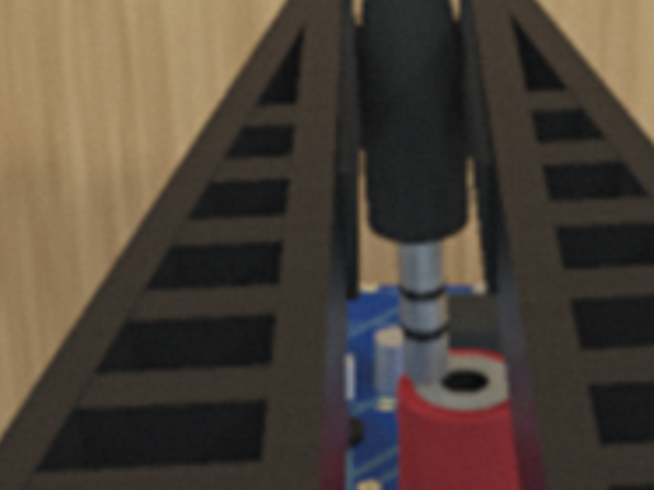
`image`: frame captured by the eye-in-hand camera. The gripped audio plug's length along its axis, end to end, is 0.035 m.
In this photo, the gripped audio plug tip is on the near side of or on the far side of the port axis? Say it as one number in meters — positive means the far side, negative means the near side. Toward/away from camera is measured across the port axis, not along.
0.000
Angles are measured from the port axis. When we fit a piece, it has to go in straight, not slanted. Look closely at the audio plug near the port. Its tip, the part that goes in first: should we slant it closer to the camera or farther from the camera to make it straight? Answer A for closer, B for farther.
A
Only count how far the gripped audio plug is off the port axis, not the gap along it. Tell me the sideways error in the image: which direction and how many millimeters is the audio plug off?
Left, 3 mm
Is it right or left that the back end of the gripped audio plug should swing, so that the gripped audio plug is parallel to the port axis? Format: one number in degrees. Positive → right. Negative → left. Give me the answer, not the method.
2
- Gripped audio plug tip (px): (427, 375)
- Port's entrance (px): (464, 381)
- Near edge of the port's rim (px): (464, 395)
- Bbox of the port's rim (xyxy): [439, 368, 489, 395]
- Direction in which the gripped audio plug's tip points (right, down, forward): [0.06, 0.92, 0.39]
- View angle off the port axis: 59°
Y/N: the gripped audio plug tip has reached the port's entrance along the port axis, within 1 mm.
Yes
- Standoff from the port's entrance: 0.001 m
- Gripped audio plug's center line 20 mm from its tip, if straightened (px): (423, 136)
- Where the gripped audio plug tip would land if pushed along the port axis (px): (427, 383)
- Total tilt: 5°
